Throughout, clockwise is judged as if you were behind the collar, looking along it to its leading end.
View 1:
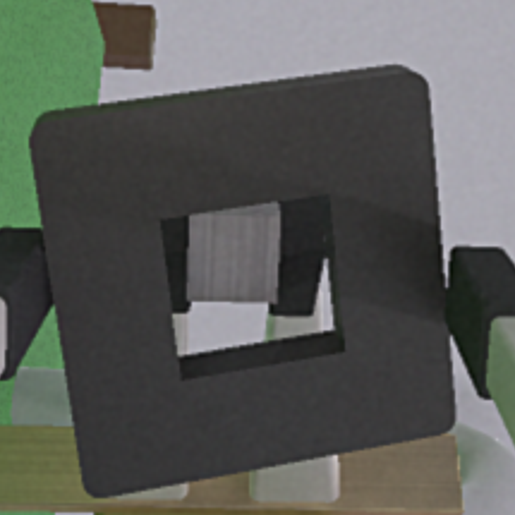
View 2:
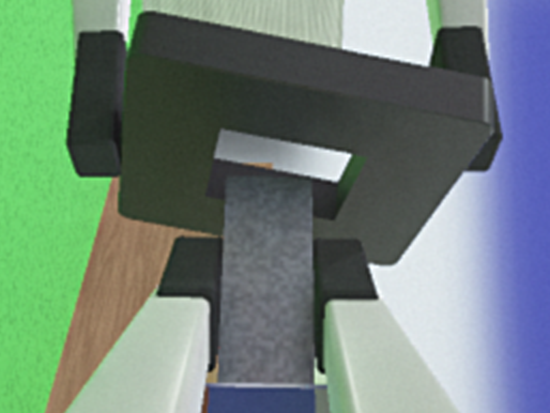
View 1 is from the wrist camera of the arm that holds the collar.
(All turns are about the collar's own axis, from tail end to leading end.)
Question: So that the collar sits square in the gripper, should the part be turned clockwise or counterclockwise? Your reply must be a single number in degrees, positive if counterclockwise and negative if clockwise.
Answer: -9

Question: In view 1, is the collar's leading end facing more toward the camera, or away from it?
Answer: Away
